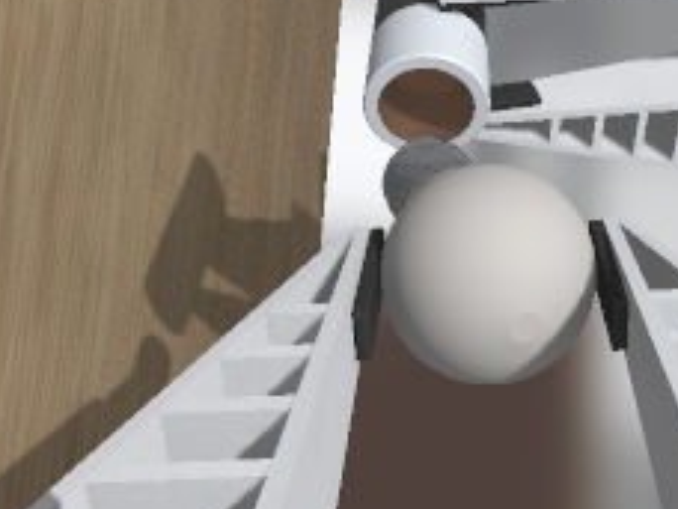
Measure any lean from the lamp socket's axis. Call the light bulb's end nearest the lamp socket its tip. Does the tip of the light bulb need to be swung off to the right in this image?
Yes.
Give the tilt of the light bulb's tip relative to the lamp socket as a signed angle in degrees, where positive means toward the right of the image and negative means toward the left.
-15°
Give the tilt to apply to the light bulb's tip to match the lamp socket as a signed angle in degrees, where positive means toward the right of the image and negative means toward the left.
+15°
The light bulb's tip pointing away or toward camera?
away
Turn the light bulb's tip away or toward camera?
toward
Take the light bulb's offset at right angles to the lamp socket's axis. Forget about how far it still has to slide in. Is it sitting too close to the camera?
No
